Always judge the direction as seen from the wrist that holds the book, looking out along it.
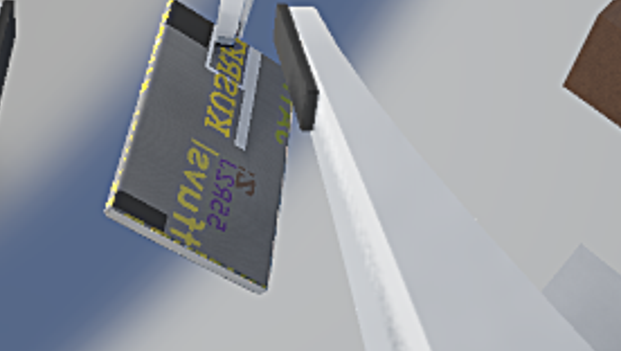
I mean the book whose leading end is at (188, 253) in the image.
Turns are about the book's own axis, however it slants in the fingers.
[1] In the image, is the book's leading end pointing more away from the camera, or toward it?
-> Toward
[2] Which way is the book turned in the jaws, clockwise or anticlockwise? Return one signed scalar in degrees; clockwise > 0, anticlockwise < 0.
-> -30
